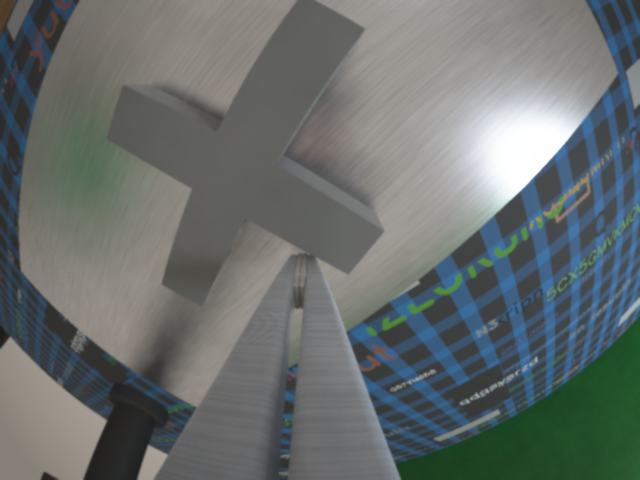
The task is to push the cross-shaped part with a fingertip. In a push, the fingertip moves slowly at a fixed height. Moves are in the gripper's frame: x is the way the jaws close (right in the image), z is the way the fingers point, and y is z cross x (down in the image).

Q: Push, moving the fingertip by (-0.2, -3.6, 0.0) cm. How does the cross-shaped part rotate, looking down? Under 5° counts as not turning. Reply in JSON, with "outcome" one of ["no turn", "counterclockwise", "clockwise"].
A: {"outcome": "counterclockwise"}
